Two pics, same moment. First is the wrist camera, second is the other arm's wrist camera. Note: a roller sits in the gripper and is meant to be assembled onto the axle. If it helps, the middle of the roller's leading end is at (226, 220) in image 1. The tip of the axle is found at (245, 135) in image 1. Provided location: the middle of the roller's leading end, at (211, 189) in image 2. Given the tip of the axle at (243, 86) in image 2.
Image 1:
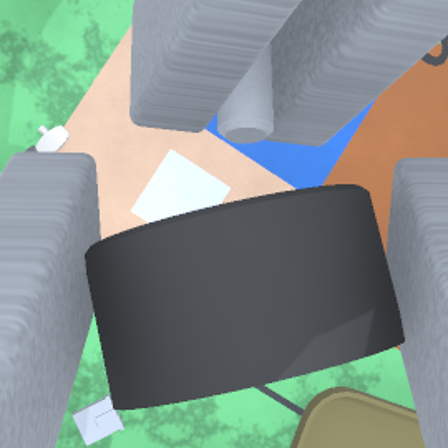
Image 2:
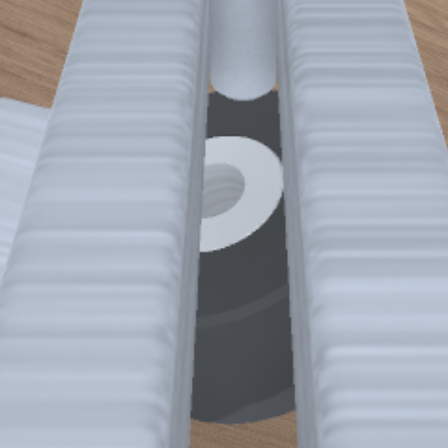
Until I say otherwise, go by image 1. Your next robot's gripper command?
Swing the roller's rear end 12° left and 11° closer to the camera, pivoting on its leading end. Shift the roller 2.9 mm right and 3.9 mm farther from the camera. Then push it straight on.
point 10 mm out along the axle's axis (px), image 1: (247, 204)
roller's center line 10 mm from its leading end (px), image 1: (243, 296)
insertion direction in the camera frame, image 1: [-0.03, -0.94, 0.35]
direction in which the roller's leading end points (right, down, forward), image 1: [-0.22, -0.96, 0.15]
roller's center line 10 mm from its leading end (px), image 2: (232, 242)
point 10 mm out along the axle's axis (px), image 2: (243, 153)
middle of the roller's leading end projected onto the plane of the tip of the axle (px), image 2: (209, 100)
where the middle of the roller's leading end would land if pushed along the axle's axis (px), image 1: (224, 124)

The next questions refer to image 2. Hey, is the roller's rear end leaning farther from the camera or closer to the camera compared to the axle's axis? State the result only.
farther

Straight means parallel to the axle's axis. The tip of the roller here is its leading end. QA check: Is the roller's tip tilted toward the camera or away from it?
The tip is tilted 7° toward the camera.
